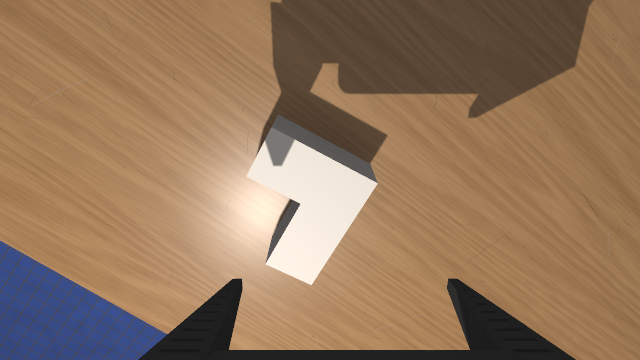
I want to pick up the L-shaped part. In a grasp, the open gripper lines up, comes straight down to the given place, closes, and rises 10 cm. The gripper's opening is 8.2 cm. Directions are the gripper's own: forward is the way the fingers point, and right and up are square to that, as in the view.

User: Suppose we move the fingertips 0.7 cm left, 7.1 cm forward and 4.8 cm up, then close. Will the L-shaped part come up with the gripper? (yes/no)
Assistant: no

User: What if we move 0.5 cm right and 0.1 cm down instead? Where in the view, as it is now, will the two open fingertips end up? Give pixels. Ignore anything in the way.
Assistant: (255, 285) and (460, 285)

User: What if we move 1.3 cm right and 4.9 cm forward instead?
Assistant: (285, 225) and (442, 225)
